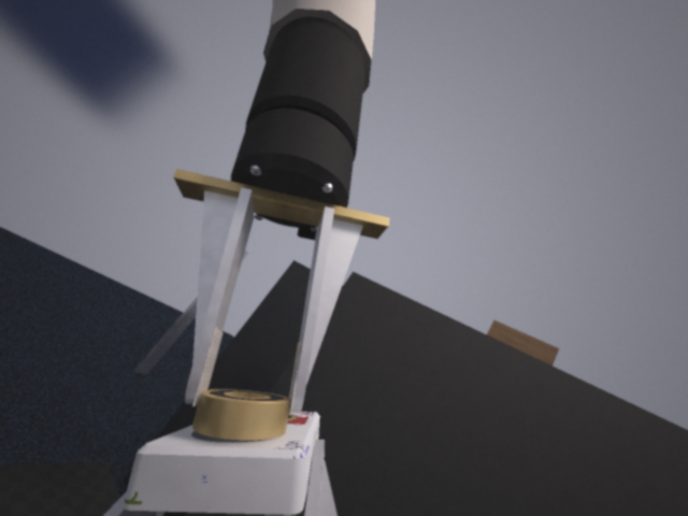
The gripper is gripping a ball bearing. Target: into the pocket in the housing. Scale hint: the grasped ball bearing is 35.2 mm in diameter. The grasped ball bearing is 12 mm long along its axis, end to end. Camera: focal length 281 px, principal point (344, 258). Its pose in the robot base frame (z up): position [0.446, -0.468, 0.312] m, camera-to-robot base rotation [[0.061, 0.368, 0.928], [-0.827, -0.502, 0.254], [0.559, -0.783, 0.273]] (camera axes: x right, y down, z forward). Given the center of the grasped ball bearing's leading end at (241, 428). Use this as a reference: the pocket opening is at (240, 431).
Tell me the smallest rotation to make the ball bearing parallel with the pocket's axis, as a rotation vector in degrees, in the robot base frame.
[-4, 0, 0]
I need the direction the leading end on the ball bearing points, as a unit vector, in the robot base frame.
[0.00, -0.47, -0.88]
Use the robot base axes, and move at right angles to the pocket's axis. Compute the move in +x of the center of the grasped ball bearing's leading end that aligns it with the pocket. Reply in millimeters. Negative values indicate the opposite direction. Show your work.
Move right ≈ 0.1 mm, along [0.36, -0.79, 0.50]
Move away from the camera ≈ 3.2 mm, along [0.93, 0.30, -0.19]
x: 0.1 × 0.36 + 3.2 × 0.93 = 3.0 mm
Answer: 3.0
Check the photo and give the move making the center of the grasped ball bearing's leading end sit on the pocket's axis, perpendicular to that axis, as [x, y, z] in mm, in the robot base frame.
[3.0, 0.9, -0.6]
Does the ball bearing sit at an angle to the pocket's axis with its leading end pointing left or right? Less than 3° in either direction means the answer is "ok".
left
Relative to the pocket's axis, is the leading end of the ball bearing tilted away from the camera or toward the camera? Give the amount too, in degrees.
1° away
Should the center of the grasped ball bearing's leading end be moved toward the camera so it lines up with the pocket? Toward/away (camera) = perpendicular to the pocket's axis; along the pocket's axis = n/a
no
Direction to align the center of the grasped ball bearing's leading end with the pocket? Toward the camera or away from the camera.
away
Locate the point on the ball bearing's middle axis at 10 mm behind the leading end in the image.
(246, 400)
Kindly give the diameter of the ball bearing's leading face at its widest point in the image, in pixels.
94
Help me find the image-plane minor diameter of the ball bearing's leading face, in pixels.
21
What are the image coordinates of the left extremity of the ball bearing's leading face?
(193, 425)
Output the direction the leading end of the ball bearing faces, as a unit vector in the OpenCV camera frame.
[-0.11, 0.93, -0.36]
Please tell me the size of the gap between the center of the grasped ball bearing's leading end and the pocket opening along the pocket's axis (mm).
1.7
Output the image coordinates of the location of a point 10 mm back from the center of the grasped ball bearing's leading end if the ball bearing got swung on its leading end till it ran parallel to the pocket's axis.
(245, 400)
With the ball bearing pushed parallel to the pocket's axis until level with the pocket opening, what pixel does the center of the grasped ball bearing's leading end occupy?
(240, 433)
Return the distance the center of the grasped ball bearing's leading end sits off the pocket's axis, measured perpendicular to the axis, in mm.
3.2
